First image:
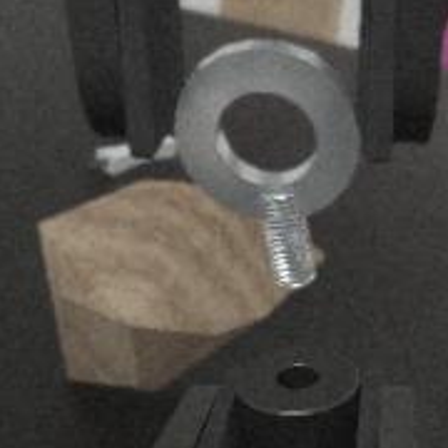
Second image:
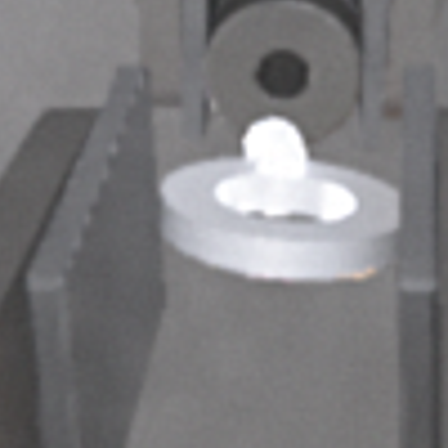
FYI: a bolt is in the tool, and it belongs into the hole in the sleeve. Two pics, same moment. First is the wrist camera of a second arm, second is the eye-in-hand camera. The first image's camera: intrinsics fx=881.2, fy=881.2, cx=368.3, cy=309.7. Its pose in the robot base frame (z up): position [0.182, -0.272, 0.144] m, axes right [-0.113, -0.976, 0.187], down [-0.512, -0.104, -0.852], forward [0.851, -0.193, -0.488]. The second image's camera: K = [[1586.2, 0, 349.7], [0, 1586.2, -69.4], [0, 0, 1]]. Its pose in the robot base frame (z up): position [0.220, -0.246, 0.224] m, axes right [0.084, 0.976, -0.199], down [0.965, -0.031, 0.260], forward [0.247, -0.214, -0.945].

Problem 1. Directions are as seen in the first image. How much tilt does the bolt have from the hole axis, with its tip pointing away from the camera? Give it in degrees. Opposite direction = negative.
+6
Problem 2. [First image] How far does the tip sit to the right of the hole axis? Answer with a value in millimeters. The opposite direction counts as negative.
+0.5
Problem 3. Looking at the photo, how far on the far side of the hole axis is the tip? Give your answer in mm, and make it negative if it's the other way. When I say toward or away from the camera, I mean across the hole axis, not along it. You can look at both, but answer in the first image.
+1.4
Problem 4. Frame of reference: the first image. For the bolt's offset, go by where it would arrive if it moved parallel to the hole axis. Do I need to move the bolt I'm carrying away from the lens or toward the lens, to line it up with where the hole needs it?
I need to move it toward the lens.
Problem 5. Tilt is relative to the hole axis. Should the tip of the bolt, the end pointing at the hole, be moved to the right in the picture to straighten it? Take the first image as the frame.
No
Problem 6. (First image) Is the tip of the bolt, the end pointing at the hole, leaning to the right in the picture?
Yes
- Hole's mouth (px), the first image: [297, 376]
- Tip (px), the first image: [295, 277]
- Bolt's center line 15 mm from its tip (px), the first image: [274, 163]
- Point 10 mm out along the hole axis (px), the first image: [293, 305]
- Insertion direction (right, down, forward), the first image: [0.01, 0.87, 0.49]
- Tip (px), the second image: [273, 145]
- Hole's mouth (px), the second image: [282, 76]
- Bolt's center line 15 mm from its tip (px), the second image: [282, 200]
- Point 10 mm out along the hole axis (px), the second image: [278, 116]
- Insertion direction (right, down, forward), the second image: [0.00, -0.28, 0.96]
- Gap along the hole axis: 13.0 mm
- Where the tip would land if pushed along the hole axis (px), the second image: [279, 90]
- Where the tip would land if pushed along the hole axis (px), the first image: [300, 369]
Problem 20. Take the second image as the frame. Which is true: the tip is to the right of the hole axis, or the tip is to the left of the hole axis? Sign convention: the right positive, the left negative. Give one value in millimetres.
-0.2
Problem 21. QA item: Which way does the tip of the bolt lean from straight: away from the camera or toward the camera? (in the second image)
The tip leans 7° away from the camera.
